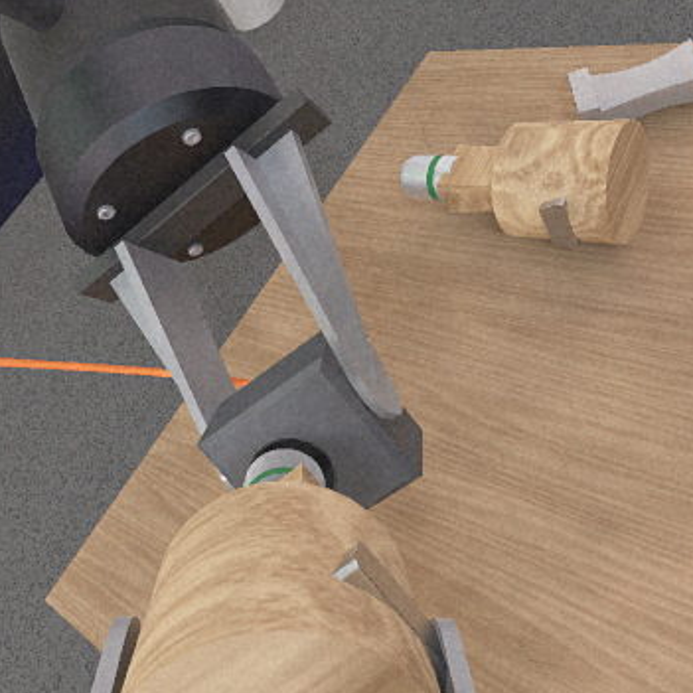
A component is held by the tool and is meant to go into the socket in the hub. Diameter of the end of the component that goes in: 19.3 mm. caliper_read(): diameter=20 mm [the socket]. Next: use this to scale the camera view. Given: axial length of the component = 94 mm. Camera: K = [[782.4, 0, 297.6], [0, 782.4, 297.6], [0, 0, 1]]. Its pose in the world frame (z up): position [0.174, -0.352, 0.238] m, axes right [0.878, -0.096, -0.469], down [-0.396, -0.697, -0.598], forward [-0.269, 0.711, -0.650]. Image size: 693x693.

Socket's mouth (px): [293, 478]
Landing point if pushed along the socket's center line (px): [285, 477]
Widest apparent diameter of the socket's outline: 82 px
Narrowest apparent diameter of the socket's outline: 71 px
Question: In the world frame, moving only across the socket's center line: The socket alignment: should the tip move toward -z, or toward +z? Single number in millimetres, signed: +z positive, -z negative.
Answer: -0.8
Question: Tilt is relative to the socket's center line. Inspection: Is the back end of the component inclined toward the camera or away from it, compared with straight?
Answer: The back end is inclined 10° toward the camera.
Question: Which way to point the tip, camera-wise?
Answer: Toward the camera.
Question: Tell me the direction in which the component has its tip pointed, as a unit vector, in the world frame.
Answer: [-0.20, 0.83, -0.53]
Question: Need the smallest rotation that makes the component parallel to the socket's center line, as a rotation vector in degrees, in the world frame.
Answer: [3, -6, -10]
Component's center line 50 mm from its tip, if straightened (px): [238, 626]
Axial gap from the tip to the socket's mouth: 1.8 mm
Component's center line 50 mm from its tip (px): [283, 596]
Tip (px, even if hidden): [284, 481]
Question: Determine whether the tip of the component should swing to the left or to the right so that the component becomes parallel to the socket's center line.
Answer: Right
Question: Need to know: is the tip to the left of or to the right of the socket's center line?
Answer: Left
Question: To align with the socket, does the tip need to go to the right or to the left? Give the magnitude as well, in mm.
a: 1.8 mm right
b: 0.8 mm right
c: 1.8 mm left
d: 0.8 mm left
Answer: a
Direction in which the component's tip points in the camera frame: [-0.01, -0.18, 0.98]
